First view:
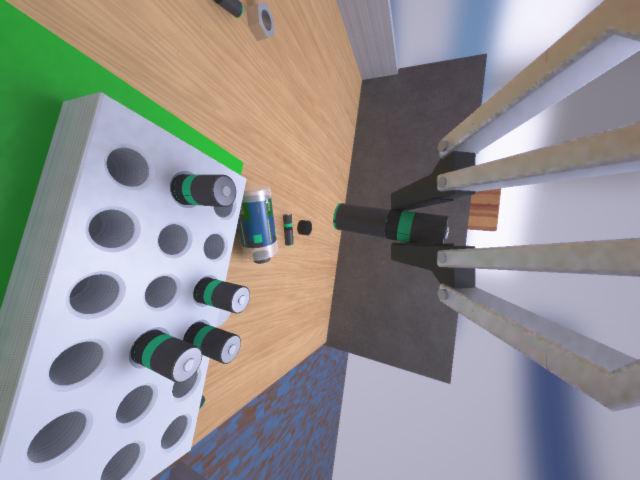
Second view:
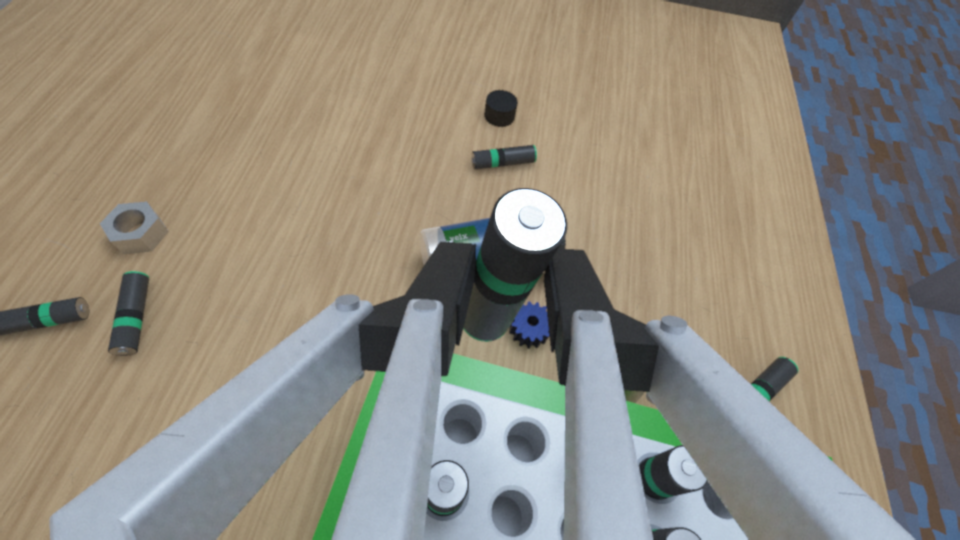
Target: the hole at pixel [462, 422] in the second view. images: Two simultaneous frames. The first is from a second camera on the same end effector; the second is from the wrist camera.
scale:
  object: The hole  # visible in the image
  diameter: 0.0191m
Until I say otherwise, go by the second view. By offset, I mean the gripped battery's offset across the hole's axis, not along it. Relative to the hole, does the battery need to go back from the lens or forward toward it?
Forward toward the lens, 17.9 mm.

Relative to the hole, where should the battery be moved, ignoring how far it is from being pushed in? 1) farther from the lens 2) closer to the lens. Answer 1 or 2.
2

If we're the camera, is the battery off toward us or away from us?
away from us

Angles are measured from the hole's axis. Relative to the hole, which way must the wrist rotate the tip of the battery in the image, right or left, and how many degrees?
Right, 5 degrees

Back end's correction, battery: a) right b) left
b

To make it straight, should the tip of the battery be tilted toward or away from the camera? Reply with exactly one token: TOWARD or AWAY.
TOWARD

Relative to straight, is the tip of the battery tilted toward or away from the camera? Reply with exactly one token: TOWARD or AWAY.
AWAY

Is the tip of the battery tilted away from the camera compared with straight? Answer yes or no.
yes
